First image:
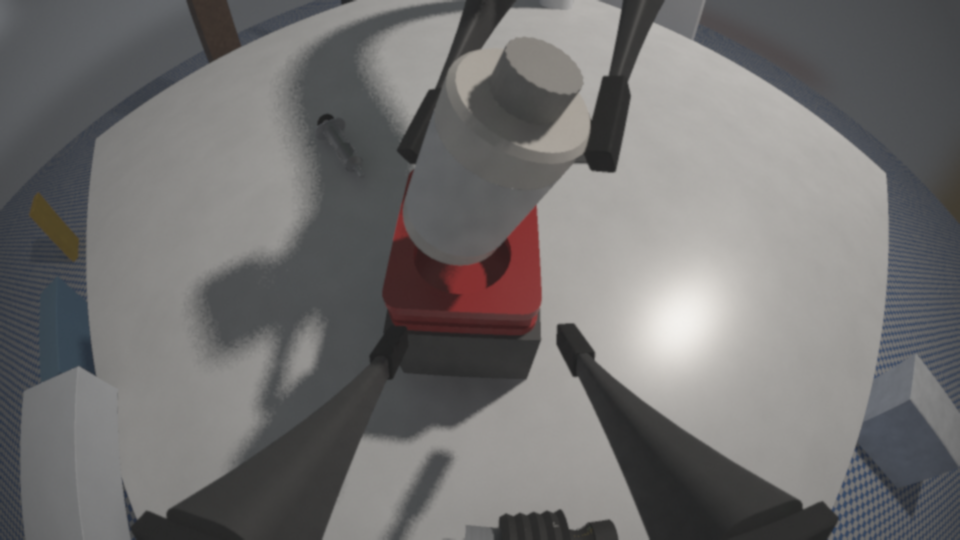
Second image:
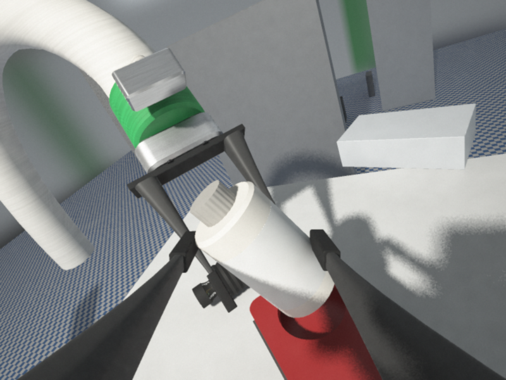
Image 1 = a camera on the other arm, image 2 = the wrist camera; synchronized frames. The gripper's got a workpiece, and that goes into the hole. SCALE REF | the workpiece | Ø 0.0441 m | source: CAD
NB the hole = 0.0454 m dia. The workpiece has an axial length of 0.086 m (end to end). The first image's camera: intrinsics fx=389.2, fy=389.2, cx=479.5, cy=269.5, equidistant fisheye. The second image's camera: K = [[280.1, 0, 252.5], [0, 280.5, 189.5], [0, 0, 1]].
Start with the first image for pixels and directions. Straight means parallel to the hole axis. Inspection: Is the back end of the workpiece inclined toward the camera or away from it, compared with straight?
The back end is inclined 14° toward the camera.

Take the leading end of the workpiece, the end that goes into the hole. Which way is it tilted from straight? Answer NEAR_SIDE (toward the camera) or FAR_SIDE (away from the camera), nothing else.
FAR_SIDE

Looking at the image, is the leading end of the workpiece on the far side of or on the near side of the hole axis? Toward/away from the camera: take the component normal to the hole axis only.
Far side

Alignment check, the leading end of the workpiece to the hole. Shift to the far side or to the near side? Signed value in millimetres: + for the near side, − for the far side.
+2.1

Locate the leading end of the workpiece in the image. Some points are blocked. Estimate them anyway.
(453, 218)

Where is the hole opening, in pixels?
(462, 251)

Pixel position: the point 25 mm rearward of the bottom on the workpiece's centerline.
(471, 187)

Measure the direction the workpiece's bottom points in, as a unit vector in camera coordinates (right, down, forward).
[-0.32, 0.35, 0.88]

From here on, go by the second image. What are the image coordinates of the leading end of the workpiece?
(307, 284)

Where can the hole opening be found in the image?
(310, 305)

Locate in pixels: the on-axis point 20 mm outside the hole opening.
(301, 286)

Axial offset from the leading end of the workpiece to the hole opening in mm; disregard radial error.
20.8 mm

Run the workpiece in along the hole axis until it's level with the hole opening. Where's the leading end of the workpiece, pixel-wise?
(315, 304)

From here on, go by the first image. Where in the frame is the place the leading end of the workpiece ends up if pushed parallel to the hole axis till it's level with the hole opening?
(455, 248)
